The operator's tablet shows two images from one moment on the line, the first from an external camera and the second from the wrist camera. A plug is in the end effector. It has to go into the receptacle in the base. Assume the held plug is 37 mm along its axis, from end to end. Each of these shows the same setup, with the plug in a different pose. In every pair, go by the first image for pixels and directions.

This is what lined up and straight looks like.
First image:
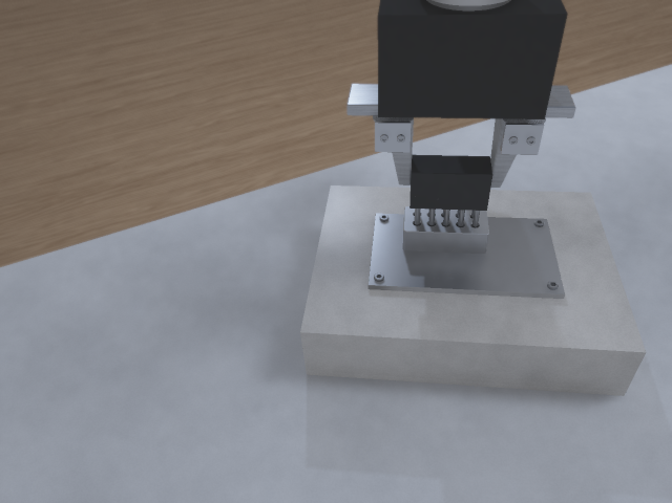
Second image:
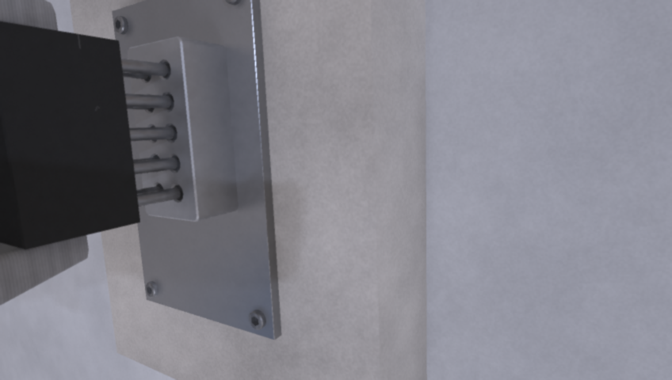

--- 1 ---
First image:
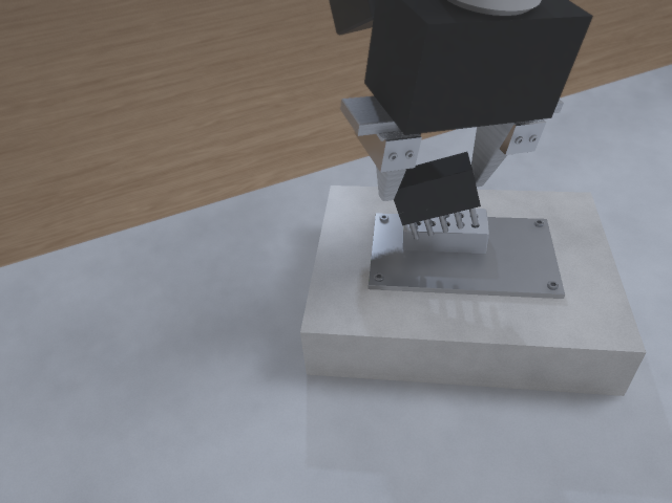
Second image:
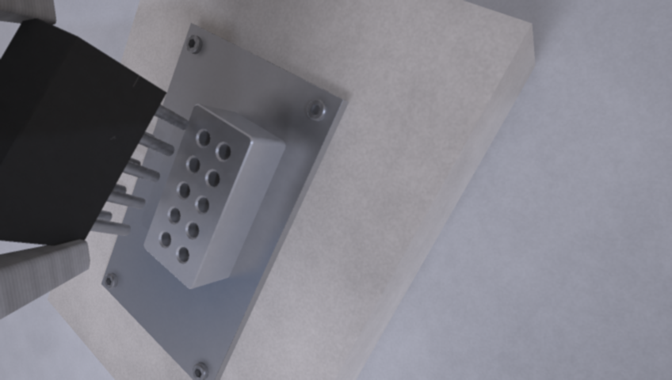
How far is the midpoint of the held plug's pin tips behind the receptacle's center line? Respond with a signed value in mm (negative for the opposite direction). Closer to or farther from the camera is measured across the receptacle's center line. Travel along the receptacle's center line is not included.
-13
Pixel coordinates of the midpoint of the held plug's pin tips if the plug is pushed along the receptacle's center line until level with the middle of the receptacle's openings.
(444, 234)

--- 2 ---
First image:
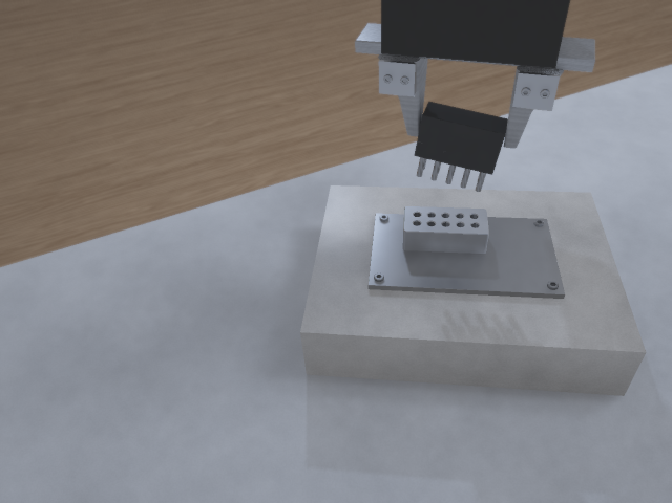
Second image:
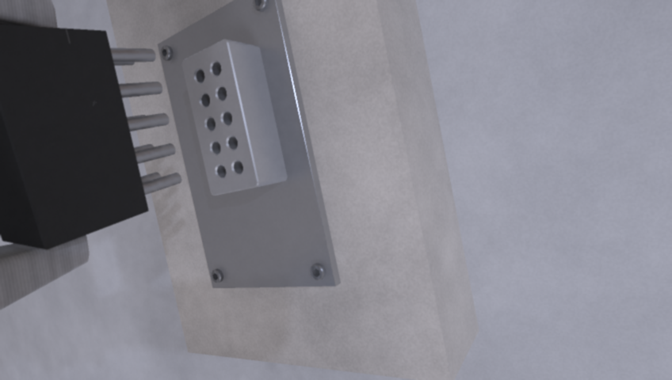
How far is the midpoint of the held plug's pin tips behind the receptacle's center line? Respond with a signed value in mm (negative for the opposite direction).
4
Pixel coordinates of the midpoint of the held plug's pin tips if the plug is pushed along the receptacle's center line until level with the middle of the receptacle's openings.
(445, 215)

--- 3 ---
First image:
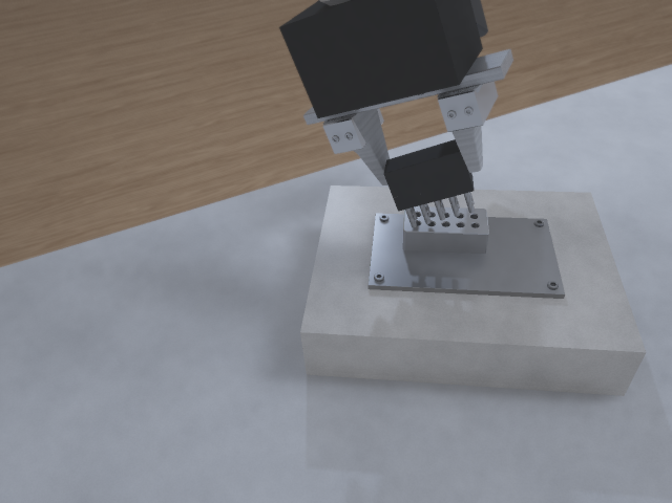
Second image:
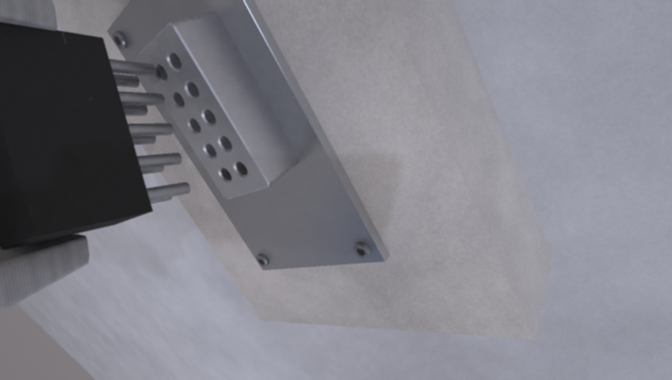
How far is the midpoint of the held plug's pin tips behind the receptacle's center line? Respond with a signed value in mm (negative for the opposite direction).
-7
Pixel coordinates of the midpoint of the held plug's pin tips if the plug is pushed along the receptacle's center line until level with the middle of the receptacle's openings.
(441, 226)

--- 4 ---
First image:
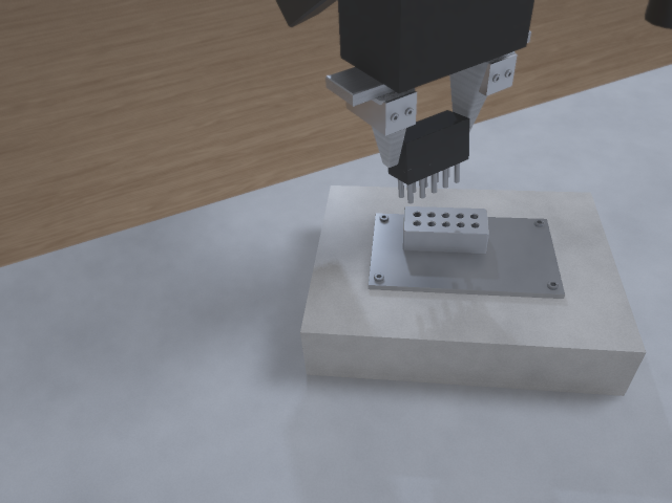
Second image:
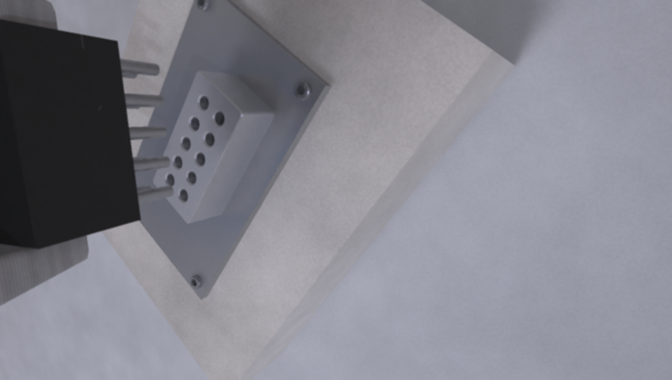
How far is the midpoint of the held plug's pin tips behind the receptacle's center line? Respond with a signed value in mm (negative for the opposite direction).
2
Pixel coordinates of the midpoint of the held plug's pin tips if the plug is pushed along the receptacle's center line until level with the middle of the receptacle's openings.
(427, 216)
